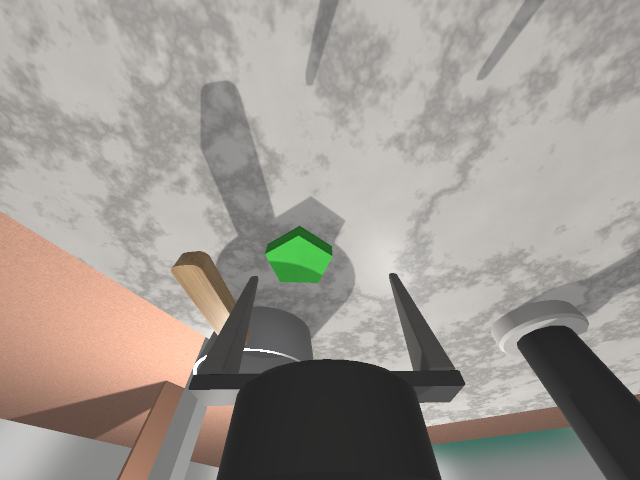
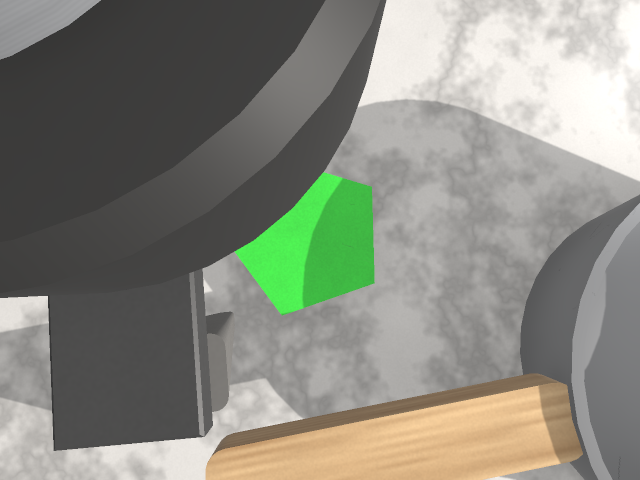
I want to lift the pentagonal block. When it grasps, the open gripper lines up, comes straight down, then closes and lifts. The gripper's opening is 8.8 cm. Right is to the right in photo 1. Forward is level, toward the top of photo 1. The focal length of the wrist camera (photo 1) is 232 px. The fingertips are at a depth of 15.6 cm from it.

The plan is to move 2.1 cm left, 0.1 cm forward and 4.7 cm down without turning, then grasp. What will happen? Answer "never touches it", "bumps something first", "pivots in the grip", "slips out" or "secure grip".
slips out

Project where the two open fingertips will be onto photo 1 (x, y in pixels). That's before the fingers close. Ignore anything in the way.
[243, 235] and [349, 233]

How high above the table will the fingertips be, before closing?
0.5 cm

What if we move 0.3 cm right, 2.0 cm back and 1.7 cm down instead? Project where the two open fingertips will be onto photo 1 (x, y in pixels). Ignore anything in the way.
[270, 279] and [382, 277]

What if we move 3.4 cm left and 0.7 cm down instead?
[211, 270] and [337, 268]

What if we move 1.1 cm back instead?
[260, 288] and [386, 286]

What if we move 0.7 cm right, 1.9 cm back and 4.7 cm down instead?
[280, 253] and [379, 251]
